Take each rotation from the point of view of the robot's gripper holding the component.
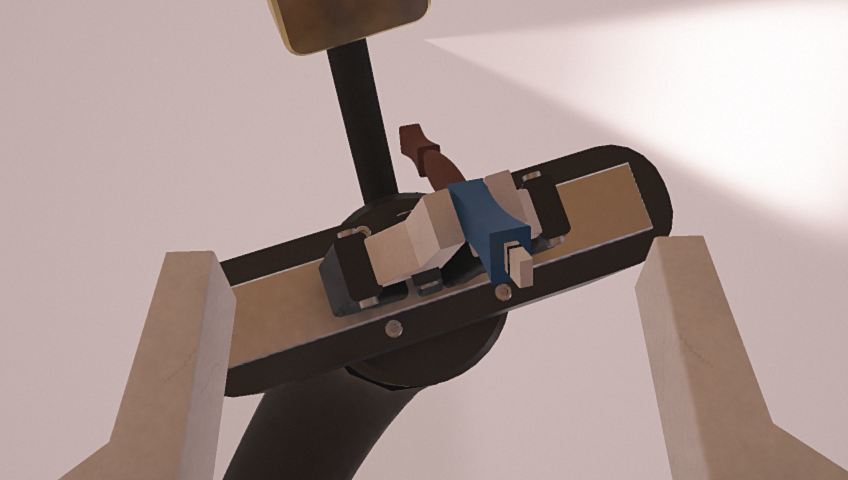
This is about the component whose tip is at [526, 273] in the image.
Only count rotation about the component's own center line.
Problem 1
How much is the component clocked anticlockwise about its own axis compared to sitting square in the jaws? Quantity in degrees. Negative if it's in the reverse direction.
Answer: +7
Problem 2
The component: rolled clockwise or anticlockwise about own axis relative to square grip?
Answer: anticlockwise
